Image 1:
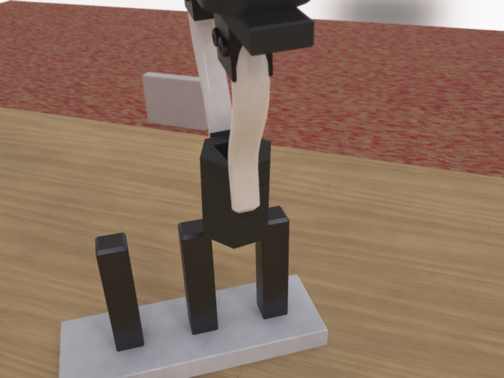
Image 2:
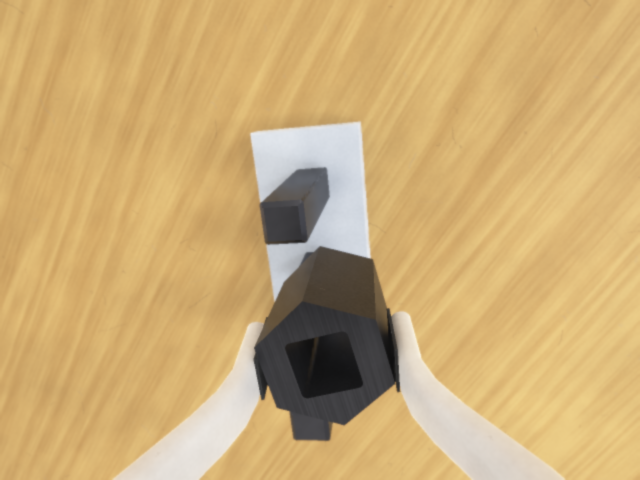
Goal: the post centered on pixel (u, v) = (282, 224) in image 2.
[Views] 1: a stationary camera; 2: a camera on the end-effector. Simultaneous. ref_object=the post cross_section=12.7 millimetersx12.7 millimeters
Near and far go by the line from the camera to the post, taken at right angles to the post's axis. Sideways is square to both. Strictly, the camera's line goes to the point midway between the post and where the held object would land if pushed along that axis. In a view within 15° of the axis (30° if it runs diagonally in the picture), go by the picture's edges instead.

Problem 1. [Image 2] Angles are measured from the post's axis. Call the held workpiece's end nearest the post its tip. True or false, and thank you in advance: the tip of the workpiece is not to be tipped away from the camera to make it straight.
True
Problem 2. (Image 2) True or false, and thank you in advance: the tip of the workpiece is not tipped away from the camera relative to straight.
False
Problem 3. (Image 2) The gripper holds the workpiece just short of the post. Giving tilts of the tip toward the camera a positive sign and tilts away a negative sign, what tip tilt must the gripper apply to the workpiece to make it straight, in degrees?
+2°
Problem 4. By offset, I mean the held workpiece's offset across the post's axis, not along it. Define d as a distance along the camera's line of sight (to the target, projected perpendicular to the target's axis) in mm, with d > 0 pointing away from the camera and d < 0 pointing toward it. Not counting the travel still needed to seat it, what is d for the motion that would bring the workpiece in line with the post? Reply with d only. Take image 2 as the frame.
-10.4
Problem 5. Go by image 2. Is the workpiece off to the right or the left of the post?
It's off to the right.
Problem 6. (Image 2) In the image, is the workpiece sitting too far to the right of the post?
Yes
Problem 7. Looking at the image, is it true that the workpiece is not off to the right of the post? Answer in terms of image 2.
No
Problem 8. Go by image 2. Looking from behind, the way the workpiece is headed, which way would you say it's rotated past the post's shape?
Counterclockwise.
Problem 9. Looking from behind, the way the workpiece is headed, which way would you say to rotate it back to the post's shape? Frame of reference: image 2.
Clockwise.
